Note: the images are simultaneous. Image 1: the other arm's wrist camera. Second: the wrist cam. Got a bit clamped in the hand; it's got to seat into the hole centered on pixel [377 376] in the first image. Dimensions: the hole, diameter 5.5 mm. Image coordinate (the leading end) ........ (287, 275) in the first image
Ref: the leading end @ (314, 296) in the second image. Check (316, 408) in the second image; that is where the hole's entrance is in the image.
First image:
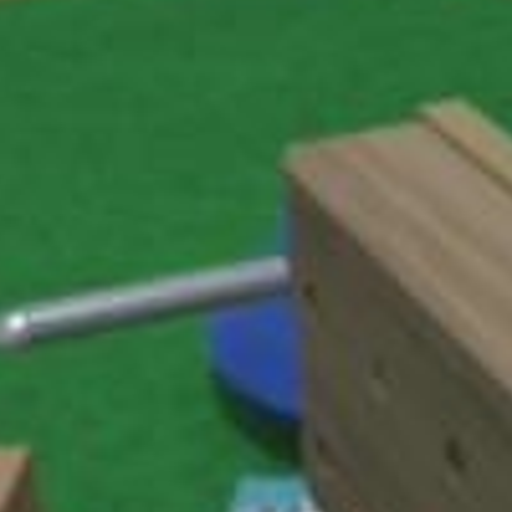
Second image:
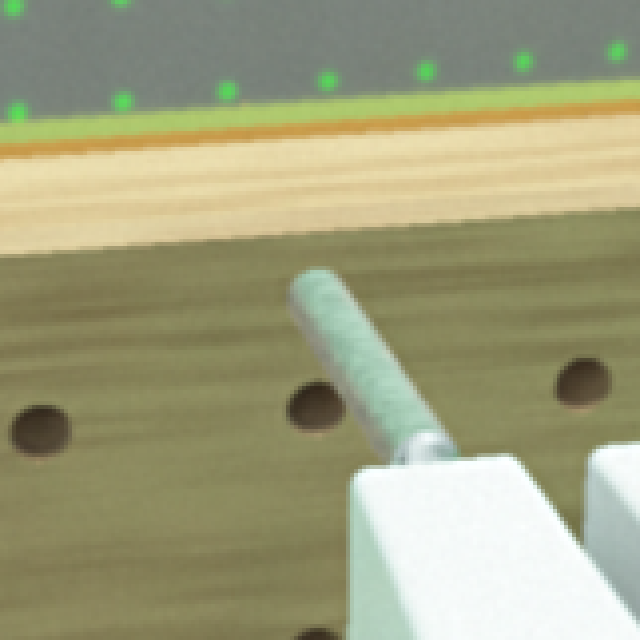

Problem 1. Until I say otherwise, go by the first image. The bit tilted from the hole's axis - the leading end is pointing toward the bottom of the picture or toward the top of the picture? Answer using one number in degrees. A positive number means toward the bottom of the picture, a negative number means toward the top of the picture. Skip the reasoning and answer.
0.0

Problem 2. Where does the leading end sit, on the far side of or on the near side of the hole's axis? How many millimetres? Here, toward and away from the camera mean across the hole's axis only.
Near side, 4 mm

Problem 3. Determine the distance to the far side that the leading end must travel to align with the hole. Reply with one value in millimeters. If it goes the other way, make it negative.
4

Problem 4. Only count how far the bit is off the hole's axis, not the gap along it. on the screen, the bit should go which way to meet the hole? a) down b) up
a

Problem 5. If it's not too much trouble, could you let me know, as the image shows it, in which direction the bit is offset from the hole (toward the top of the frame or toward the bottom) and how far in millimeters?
Toward the top of the frame, 14 mm

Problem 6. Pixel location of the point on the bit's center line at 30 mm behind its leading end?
(45, 323)

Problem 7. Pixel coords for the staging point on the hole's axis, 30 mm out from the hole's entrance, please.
(148, 426)

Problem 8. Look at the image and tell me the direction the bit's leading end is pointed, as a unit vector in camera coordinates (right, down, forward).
[0.94, -0.23, 0.27]

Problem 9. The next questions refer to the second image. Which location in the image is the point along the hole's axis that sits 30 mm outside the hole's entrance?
(412, 569)

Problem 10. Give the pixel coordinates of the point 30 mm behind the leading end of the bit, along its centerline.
(417, 453)

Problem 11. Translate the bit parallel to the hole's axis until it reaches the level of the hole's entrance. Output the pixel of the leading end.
(286, 254)

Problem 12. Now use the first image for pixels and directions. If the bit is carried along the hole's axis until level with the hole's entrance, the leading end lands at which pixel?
(364, 259)

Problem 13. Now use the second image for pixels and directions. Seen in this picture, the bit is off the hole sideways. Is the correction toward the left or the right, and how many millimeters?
Toward the right, 3 mm
